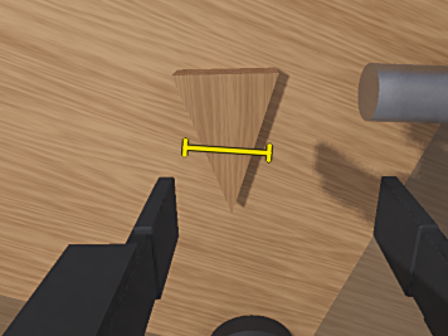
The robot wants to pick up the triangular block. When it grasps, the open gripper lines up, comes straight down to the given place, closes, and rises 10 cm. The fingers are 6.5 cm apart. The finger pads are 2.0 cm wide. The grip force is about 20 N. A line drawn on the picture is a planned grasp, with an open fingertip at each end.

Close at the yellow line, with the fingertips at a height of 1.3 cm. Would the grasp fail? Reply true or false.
false
